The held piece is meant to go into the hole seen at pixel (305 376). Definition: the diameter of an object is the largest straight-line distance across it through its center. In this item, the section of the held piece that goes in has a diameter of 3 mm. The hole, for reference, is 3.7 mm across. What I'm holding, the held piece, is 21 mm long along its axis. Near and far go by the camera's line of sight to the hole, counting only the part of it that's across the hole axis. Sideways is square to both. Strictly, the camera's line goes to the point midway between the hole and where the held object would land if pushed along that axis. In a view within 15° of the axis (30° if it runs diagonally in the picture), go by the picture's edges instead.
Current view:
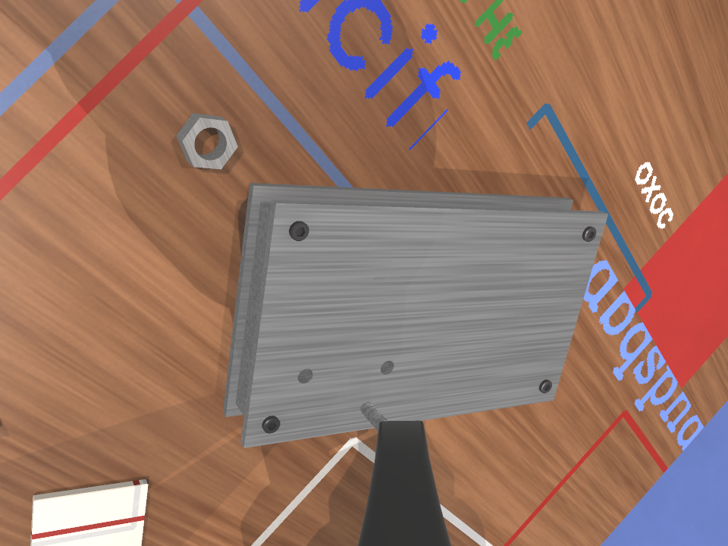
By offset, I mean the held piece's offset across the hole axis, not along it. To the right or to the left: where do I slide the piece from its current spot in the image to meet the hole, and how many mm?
To the left, 5.5 mm

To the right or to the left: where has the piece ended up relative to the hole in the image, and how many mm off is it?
To the right, 5.5 mm

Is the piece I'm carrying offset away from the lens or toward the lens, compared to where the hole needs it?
It's offset away from the lens.

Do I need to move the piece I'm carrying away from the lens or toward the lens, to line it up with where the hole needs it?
I need to move it toward the lens.

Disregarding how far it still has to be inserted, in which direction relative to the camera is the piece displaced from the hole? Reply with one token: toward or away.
away
